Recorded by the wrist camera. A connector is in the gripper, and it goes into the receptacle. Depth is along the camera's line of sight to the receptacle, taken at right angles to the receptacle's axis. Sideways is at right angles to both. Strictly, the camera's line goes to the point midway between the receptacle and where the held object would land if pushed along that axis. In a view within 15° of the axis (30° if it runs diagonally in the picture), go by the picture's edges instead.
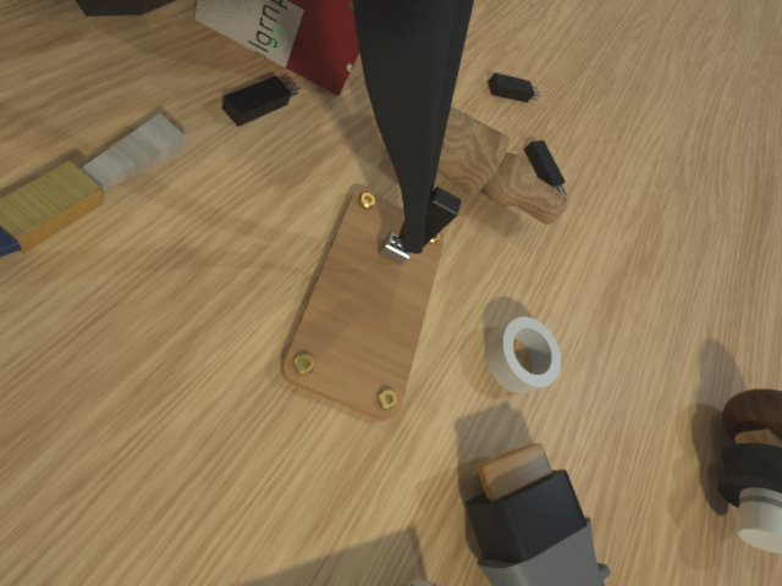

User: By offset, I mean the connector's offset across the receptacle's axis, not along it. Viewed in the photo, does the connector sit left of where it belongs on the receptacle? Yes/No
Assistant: No
